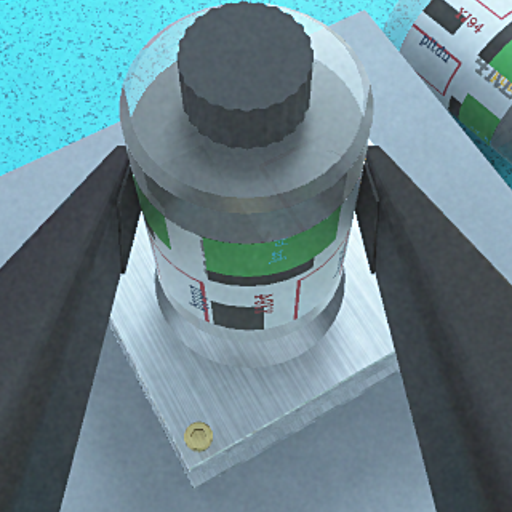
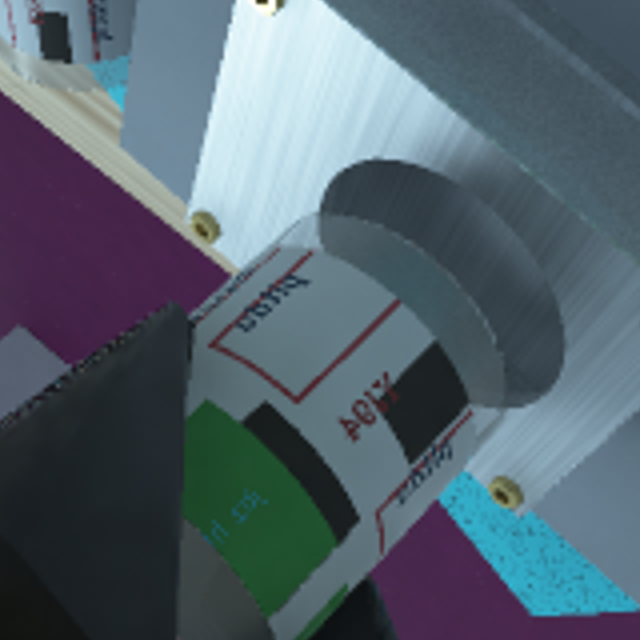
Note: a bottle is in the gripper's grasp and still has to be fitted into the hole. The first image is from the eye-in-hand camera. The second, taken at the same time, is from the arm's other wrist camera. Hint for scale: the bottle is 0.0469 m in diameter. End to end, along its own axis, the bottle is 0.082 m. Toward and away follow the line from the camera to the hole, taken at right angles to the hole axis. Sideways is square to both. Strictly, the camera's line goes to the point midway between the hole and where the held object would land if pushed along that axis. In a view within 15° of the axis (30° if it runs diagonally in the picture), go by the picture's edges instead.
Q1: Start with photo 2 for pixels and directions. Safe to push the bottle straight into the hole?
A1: Yes. It's lined up and straight, so guide it straight in.
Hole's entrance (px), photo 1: (250, 275)
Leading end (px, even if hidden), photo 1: (249, 255)
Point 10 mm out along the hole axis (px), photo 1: (250, 259)
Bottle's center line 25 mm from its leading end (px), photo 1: (248, 209)
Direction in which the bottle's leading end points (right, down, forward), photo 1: [0.01, 0.49, 0.87]
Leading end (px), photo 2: (393, 328)
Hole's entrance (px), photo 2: (434, 290)
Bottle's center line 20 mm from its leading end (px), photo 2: (315, 405)
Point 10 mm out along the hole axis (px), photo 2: (397, 327)
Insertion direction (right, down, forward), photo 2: [0.66, -0.64, 0.38]
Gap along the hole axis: 10.0 mm
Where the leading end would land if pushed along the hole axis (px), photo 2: (431, 291)
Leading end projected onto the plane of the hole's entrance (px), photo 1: (249, 271)
